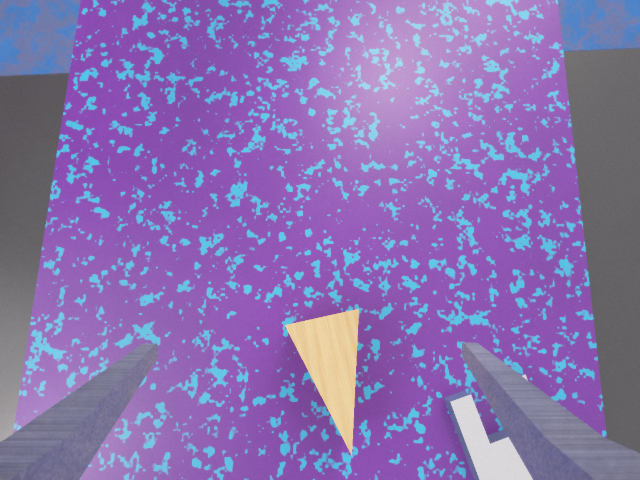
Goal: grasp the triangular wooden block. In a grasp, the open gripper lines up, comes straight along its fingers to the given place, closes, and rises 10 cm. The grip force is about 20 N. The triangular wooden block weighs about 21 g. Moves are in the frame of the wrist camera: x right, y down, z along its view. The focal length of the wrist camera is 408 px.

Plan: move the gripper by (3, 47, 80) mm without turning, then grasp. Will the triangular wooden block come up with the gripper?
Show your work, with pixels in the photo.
Open fingertips: (229, 401) and (411, 400)
Their height above the table: 5 mm
Way in: clear.
The fingers overlap it by 36 mm from their tips.
Width at the pads: 9 mm
Once gripped, the pads press on it about 15° from head-on.
Weight: about 21 g
Center of mass: (330, 357)
The pads can hold that.
Answer: Yes
